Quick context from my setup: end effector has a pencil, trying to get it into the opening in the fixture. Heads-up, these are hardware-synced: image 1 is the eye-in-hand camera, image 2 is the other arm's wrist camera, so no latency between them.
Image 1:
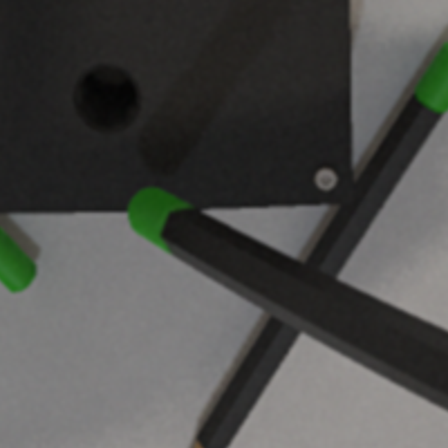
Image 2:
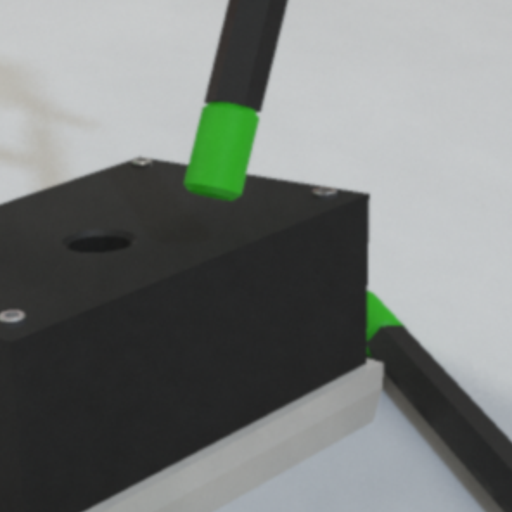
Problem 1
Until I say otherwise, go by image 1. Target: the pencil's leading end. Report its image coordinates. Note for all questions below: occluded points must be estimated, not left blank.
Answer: (148,211)
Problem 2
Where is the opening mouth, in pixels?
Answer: (107,98)
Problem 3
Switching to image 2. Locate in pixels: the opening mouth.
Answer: (99,240)
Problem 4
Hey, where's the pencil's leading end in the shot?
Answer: (210,195)
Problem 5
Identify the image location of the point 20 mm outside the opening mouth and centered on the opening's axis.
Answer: (93,129)
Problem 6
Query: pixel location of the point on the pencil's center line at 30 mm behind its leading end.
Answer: (254,16)
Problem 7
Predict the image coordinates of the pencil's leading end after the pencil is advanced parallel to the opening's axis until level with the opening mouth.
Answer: (212,249)
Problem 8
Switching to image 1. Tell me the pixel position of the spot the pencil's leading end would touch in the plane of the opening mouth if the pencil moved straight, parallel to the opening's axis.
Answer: (150,195)
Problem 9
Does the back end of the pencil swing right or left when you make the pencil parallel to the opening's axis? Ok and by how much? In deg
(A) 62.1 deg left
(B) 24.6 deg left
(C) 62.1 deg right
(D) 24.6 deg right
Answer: B
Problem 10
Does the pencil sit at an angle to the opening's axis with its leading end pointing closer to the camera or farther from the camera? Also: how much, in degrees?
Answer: farther, 9.1 deg
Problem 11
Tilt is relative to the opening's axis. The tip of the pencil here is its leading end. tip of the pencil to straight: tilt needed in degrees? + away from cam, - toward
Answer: -9.1°
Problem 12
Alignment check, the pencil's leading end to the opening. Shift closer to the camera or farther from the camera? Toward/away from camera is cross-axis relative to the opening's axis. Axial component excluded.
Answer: closer
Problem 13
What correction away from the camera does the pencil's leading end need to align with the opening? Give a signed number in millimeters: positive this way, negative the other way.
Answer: -17
